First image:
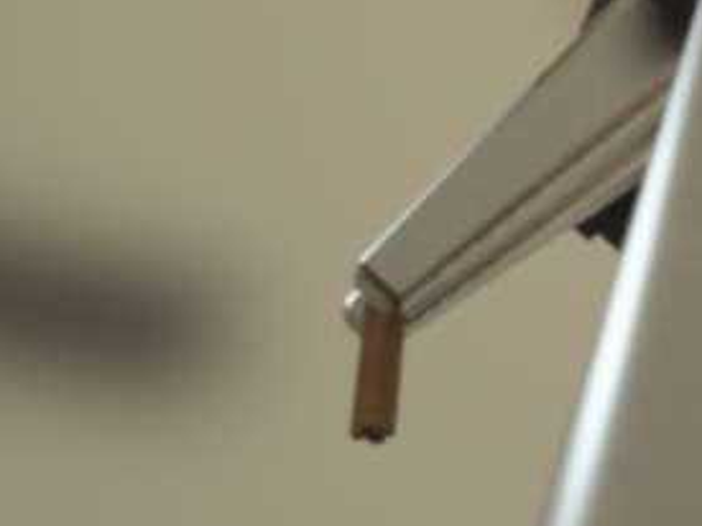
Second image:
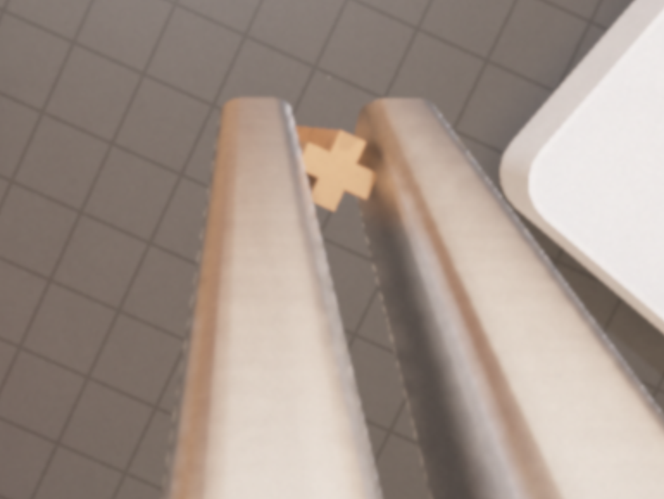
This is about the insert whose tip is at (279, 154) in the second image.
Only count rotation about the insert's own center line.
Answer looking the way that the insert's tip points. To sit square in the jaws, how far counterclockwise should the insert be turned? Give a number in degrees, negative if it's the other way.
24
